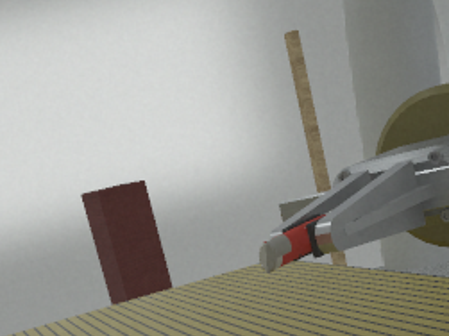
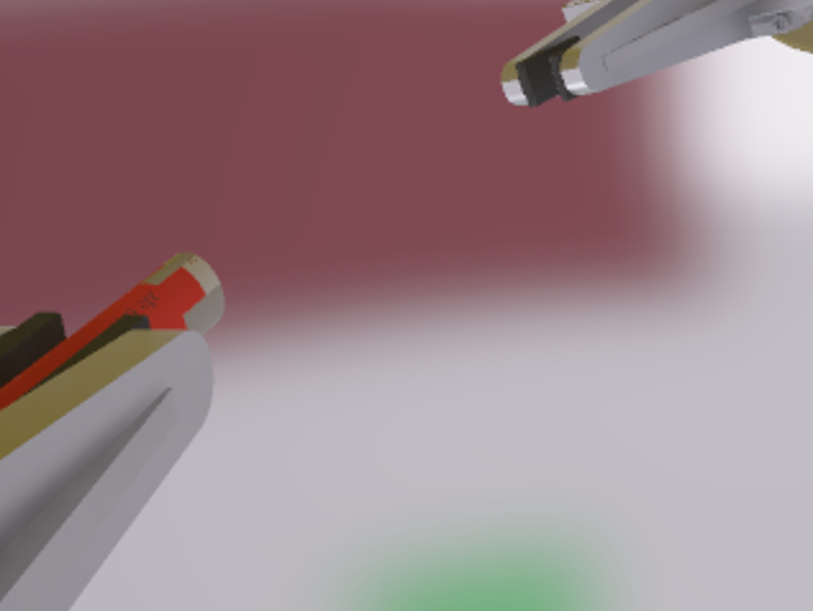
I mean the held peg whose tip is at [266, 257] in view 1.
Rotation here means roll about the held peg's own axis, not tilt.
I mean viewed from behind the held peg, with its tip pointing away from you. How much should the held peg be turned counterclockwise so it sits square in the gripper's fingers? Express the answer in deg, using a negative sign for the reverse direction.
-13
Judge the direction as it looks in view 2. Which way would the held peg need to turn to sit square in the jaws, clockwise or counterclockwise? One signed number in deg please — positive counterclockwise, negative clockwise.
-13
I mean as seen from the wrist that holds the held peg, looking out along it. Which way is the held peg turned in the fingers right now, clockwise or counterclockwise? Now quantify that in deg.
13° counterclockwise
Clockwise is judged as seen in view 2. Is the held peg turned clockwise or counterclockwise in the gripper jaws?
Counterclockwise
